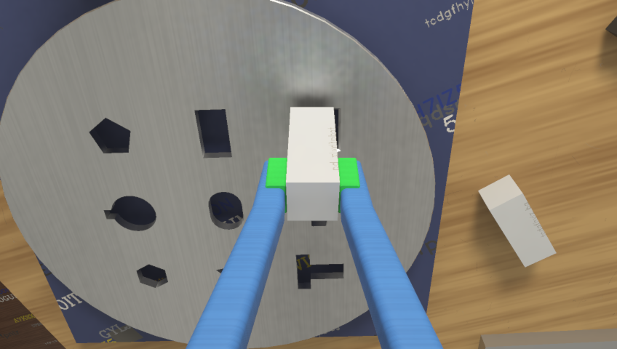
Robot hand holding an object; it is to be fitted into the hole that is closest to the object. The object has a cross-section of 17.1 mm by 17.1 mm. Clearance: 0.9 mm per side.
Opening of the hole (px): (316, 131)
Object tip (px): (311, 125)
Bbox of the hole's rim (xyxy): [293, 110, 338, 151]
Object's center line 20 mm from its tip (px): (312, 154)
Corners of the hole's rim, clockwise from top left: (293, 111), (338, 110), (338, 149), (295, 151)
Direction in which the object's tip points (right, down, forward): [0.00, -0.63, 0.78]
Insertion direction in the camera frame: [0.00, -0.53, 0.85]
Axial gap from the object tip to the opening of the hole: 6.0 mm
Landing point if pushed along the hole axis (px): (311, 119)

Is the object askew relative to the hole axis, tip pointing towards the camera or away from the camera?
Towards

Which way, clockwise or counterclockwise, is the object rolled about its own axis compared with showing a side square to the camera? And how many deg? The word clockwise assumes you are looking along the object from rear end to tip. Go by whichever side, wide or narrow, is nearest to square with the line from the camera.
1 degree clockwise

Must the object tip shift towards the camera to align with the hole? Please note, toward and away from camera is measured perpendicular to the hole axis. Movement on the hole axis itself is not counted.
No

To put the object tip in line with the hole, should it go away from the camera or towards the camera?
Away

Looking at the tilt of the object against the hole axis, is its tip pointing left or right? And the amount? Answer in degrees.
1 degree right

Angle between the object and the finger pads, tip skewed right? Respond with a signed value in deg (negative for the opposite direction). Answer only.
0
